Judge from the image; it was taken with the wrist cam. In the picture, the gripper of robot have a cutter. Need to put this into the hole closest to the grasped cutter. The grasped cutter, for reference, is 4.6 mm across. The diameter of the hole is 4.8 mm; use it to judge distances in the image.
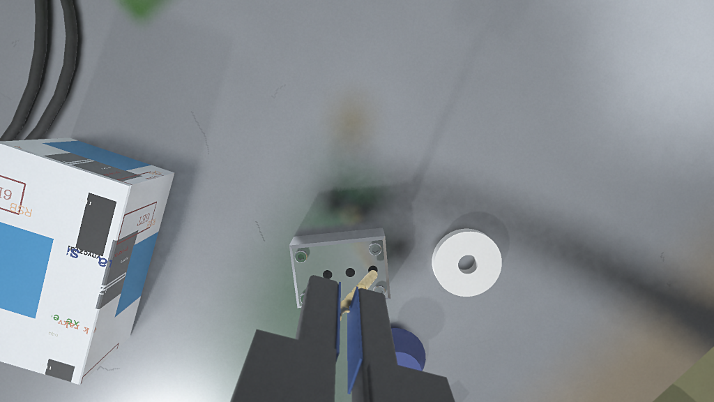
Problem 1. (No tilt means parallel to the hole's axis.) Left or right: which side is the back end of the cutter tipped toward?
Left
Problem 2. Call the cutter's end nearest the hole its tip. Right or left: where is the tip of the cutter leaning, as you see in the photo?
right
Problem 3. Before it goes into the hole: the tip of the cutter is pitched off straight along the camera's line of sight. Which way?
Away from the lens
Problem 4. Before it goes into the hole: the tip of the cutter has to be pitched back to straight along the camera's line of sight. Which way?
Toward the lens
